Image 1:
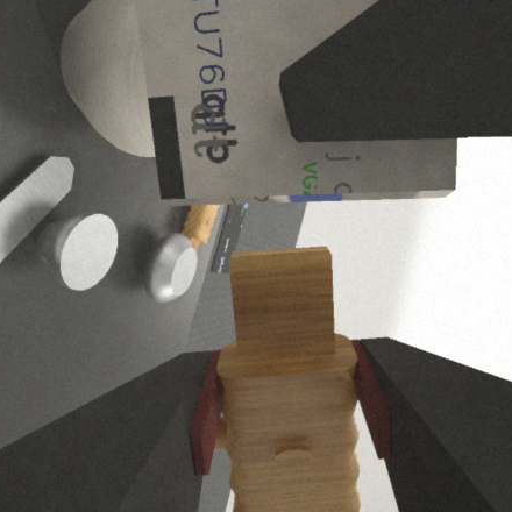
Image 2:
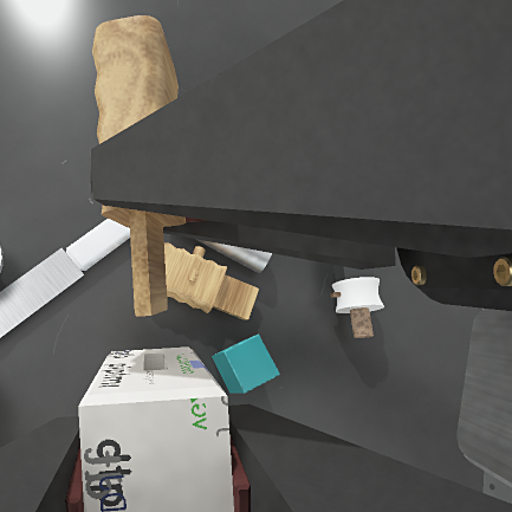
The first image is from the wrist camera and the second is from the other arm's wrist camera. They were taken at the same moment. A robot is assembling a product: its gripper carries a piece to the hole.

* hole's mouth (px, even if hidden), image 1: (285, 195)
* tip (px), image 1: (280, 251)
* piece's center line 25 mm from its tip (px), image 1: (287, 365)
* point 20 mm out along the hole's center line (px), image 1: (291, 293)
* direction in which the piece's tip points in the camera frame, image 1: [-0.06, -0.97, -0.22]
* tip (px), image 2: (153, 312)
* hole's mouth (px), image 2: (154, 360)
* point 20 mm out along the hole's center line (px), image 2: (149, 275)
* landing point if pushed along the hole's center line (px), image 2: (155, 359)
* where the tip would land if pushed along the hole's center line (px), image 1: (276, 195)
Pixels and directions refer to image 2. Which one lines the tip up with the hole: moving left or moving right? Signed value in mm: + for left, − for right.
0.2
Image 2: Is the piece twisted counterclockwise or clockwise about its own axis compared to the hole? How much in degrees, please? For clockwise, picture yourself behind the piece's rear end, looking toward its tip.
13° clockwise
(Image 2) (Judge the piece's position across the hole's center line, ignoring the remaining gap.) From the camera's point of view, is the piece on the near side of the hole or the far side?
The far side.
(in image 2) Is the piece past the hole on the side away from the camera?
Yes
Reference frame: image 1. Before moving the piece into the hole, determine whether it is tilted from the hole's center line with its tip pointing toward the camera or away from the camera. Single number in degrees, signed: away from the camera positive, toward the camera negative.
0
